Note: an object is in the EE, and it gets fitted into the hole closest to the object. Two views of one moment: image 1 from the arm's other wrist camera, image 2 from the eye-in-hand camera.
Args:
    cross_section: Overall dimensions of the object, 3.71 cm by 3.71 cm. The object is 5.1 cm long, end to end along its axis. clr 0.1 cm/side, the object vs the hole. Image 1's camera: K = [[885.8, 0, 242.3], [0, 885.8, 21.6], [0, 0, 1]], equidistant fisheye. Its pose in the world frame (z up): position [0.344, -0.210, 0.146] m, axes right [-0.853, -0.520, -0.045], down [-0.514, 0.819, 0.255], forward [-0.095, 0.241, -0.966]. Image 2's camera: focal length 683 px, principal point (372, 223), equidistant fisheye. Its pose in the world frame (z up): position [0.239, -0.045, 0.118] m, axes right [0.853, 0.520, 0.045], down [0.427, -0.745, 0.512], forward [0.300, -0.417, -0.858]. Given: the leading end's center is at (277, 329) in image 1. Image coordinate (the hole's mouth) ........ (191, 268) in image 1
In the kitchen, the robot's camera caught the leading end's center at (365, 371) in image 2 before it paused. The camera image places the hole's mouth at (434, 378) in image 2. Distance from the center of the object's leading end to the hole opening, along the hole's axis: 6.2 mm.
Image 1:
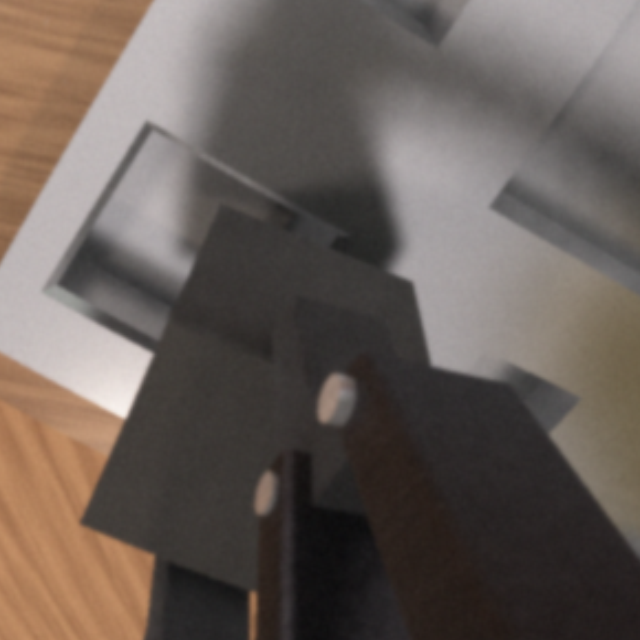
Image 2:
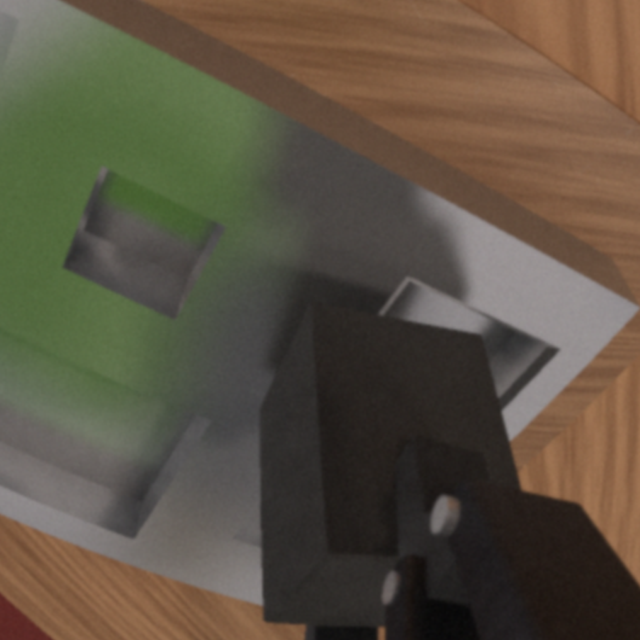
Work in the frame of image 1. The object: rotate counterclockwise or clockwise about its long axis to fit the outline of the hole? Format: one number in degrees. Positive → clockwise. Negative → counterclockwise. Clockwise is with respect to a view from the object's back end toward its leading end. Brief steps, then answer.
Across its leading end, its midline runs from (187, 291) to (366, 363)
Matched to the hole, that would run from (194, 278) to (358, 376)
So it's rolled about 10° counterclockwise
=> 10

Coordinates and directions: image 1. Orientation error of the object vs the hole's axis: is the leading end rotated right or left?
Right

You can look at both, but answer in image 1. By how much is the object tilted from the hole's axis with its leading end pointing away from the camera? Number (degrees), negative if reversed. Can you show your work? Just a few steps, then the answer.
If it were straight, the object would be seen about 35° from end-on
It's seen about 25° from end-on
Its back end leans 35 - 25 = 10° toward the camera, so its leading end points away from the camera
=> 10

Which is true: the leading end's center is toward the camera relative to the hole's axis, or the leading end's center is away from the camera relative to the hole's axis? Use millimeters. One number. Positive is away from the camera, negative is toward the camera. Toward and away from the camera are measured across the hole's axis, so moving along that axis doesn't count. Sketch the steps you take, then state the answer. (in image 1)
Image 1: leading end at (277, 329), hole at (191, 268)
Image 2: leading end at (365, 371), hole at (434, 378)
Let g be the gap along the axis, d the offset away from image 1's camera, and s the offset to the right in image 1
s ≈ 16.9 mm
In image 1 it looks 8.3 mm out along the axis: 0.52 g + 0.85 d - 0.08 s = 8.3
In image 2 it looks -4.0 mm out along the axis: 0.7 g - 0.69 d - 0.19 s = -4.0
Solving: g = 6.3 mm, d = 7.5 mm
=> 7.5

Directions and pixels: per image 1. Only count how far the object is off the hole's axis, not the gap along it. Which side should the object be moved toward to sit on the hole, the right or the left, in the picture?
left

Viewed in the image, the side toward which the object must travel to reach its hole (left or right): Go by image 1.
Left
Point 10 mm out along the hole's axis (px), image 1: (186, 296)
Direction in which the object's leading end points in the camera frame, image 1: [0.10, -0.08, 0.99]
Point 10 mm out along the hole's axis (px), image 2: (439, 409)
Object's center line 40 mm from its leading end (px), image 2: (386, 543)
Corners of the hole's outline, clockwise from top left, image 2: (410, 286), (549, 352), (452, 451), (319, 402)
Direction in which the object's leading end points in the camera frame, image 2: [-0.10, -0.65, 0.75]
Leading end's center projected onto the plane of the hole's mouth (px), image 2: (364, 352)
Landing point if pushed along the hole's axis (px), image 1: (277, 310)
